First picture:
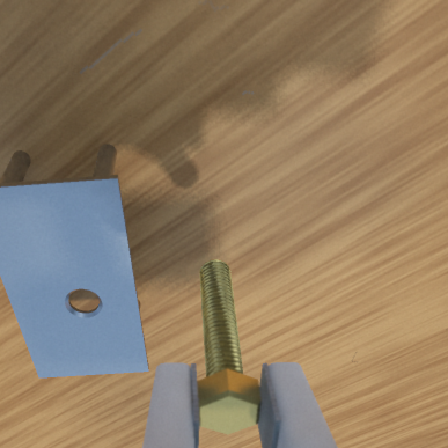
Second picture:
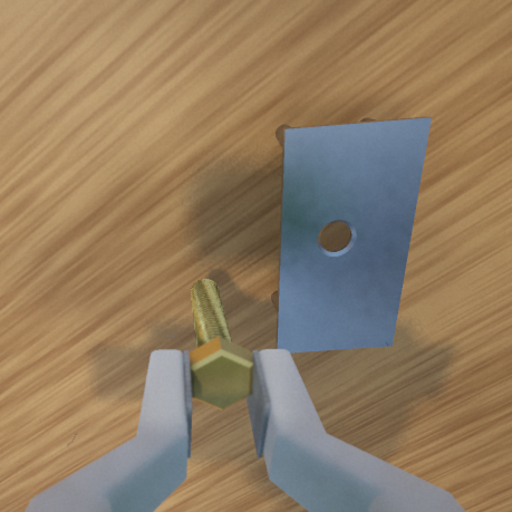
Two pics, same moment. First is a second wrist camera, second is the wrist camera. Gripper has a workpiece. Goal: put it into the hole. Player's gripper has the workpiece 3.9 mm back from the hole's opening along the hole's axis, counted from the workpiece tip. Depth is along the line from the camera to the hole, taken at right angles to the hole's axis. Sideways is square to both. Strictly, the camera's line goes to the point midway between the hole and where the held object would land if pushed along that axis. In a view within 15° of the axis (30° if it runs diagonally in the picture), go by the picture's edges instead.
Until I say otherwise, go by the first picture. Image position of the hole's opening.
[83, 303]
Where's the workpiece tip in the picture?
[214, 271]
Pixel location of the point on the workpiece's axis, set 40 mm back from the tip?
[226, 394]
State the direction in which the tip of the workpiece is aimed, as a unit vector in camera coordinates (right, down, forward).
[-0.01, -0.72, 0.70]
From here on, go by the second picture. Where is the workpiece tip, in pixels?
[204, 291]
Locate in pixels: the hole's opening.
[336, 238]
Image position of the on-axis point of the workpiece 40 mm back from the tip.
[219, 368]
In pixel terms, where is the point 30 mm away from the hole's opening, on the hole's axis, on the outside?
[377, 285]
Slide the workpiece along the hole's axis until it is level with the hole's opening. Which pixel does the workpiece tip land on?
[203, 285]
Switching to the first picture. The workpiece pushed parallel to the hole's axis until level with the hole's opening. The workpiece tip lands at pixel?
[213, 262]
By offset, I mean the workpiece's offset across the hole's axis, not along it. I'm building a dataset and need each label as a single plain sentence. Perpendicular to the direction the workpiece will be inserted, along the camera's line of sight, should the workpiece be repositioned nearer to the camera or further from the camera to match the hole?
It should be repositioned further from the camera.
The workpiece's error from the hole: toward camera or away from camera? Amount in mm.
Toward camera, 16.4 mm.
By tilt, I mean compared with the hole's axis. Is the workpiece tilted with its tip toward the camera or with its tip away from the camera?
It's tilted 2° with its tip toward the camera.
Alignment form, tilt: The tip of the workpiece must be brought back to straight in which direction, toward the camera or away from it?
The tip must be brought back 2° away from the camera.
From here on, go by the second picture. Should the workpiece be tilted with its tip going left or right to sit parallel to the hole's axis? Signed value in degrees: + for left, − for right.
-1
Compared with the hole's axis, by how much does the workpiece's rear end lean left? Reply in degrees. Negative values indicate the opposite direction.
-1
